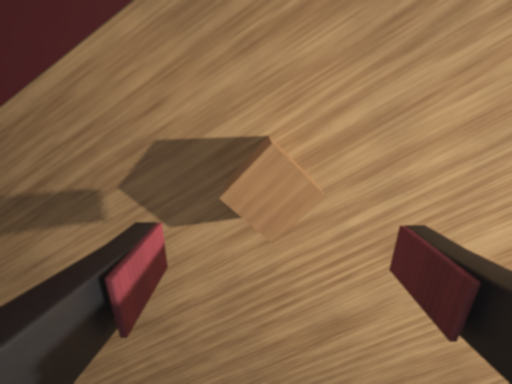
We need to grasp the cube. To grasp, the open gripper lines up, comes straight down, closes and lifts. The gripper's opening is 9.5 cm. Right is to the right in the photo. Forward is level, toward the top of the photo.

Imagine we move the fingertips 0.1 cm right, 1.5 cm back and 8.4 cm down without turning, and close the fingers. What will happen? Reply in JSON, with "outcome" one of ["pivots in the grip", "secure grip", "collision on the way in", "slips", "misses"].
{"outcome": "slips"}

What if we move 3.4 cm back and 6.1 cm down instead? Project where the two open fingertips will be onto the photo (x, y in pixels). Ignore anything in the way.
[203, 240] and [336, 241]

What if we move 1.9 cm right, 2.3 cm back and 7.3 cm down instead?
[231, 219] and [358, 220]

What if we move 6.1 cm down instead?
[200, 195] and [341, 197]

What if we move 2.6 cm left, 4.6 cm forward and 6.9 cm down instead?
[156, 123] and [306, 125]

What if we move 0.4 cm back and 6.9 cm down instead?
[202, 197] and [336, 198]

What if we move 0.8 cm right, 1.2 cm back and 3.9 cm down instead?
[205, 227] and [365, 228]

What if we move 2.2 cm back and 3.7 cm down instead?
[193, 243] and [352, 245]
